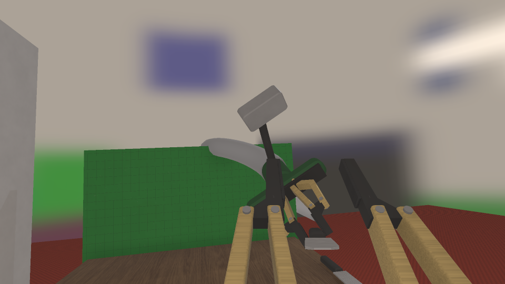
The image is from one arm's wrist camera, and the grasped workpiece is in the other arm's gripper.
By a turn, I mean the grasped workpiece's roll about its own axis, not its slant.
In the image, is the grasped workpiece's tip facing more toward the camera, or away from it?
toward

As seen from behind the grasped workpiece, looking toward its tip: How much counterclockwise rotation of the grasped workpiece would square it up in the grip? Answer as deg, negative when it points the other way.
-31

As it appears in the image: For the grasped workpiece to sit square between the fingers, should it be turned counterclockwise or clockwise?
counterclockwise

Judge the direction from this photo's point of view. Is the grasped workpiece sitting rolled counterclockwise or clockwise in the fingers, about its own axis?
clockwise

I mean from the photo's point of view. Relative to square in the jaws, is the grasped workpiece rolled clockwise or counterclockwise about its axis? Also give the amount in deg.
clockwise, 31°
